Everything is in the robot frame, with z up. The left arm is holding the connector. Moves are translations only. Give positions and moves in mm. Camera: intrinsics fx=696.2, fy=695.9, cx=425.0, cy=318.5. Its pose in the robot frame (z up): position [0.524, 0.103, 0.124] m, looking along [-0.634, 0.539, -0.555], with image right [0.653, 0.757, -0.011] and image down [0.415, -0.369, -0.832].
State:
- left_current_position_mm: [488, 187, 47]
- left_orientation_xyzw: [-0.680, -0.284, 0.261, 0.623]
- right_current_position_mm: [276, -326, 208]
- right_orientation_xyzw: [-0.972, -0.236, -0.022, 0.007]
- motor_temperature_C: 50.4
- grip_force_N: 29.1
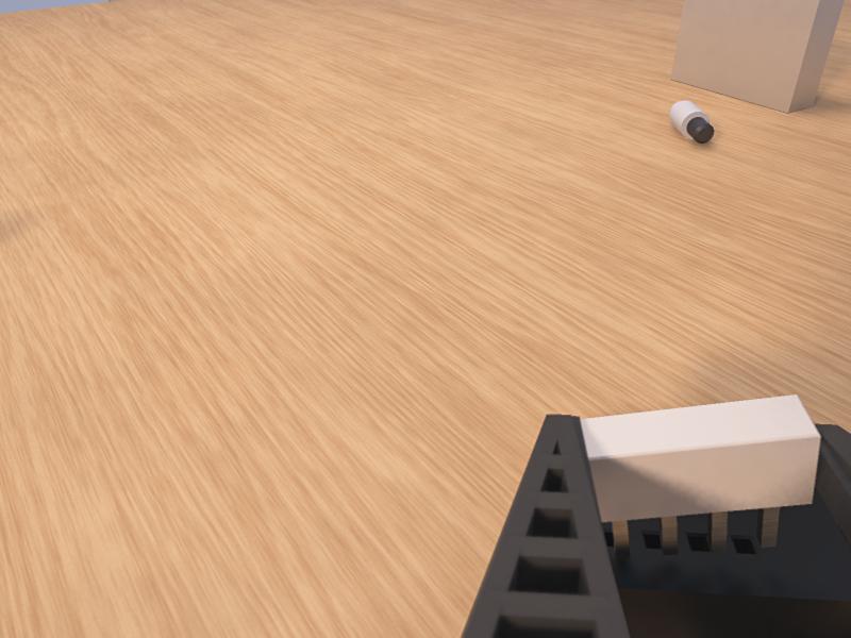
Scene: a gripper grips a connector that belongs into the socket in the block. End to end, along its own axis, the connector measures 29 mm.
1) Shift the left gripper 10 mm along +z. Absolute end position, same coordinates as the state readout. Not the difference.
[488, 187, 57]
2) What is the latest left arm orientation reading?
[-0.680, -0.284, 0.261, 0.623]
